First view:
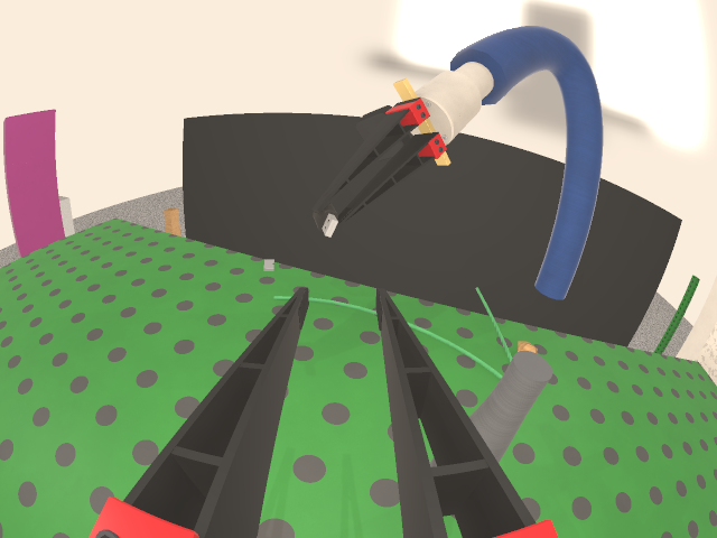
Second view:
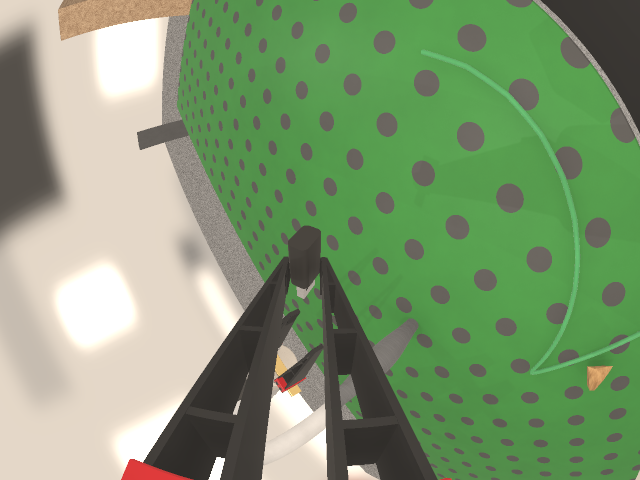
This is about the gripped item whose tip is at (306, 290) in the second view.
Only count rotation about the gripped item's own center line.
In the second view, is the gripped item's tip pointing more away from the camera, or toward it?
Away
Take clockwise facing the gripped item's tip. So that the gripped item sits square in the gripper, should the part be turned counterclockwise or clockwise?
Clockwise
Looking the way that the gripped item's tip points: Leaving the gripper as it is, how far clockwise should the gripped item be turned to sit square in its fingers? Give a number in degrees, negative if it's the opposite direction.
-29
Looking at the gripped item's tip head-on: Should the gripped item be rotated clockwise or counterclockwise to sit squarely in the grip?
Clockwise
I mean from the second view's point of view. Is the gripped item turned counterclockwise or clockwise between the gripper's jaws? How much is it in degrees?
29 degrees clockwise
